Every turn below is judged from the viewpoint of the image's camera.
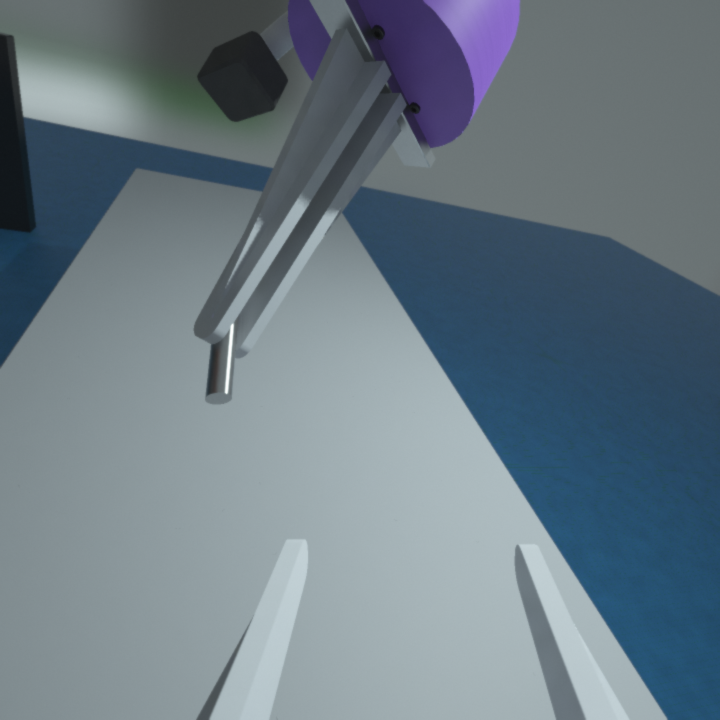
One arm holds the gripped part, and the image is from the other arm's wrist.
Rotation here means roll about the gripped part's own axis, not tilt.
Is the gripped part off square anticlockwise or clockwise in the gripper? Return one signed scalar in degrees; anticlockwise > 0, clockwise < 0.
18
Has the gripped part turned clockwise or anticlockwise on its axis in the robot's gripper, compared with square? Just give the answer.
anticlockwise
